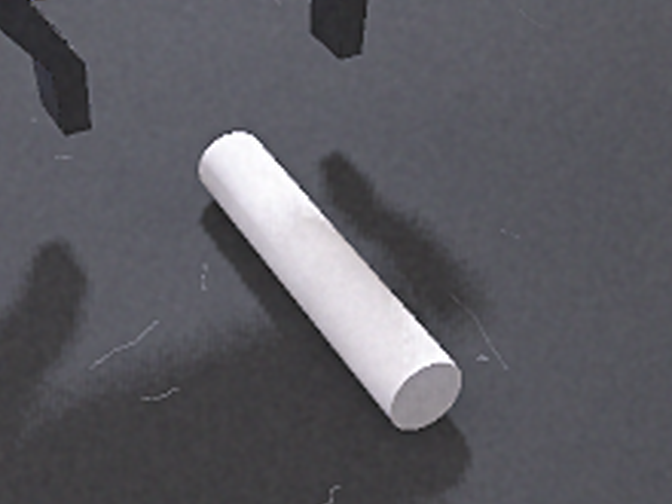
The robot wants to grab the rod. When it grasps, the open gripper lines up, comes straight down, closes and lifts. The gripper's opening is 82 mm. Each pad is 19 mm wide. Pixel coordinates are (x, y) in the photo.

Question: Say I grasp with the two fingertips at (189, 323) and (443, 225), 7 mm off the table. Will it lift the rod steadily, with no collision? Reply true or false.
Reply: true
